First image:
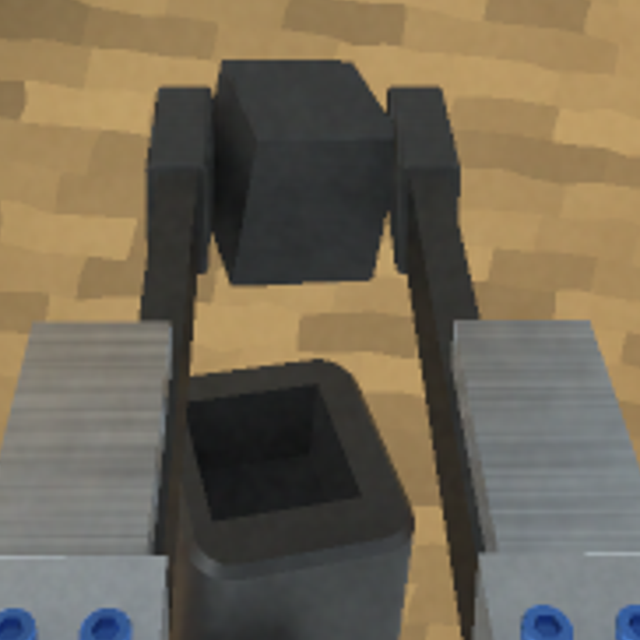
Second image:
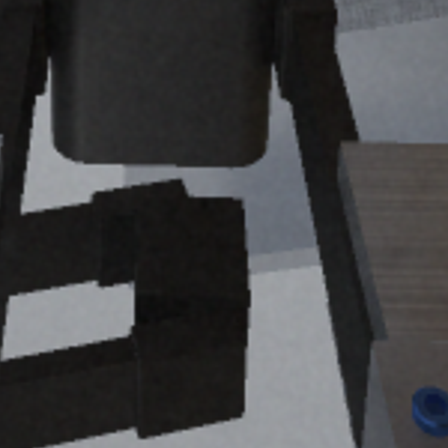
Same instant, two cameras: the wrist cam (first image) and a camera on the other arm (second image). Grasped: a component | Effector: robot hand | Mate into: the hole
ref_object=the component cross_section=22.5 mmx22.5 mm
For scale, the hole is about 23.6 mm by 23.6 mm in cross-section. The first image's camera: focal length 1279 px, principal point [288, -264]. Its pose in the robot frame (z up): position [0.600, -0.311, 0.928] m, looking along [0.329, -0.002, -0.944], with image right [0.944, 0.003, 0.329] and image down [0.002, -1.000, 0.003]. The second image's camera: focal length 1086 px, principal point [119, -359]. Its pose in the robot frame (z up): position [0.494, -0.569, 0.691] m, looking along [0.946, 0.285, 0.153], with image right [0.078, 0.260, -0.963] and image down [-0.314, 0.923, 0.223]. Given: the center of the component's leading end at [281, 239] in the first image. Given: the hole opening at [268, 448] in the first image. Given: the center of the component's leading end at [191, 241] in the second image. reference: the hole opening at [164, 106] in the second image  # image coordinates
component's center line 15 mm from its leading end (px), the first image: [297, 155]
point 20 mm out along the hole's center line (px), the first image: [279, 342]
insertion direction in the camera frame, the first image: [-0.09, 0.96, 0.26]
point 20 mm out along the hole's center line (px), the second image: [162, 189]
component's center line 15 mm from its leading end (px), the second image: [189, 292]
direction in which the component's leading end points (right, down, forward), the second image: [0.00, -0.92, -0.39]
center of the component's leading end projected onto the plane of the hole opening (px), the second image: [196, 104]
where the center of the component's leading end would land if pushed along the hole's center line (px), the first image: [264, 418]
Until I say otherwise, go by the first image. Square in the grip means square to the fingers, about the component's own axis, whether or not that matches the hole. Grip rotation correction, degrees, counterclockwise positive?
-16°
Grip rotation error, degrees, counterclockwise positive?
+16°
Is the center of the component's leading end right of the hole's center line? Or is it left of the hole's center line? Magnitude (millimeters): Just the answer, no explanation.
left, 1 mm
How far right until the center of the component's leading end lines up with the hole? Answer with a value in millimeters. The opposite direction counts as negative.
1
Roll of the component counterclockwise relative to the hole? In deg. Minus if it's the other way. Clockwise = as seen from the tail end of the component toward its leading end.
1
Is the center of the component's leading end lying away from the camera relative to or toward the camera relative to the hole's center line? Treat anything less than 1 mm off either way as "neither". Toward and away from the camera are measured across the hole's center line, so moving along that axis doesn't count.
away
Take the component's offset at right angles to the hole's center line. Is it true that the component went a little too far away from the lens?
Yes
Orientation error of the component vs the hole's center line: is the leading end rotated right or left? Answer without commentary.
left
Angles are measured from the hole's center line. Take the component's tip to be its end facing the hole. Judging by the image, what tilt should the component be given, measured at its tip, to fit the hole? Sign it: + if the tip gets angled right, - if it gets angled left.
5°
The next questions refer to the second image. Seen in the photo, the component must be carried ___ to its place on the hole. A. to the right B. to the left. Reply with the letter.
B
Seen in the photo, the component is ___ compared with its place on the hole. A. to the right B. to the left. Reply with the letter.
A
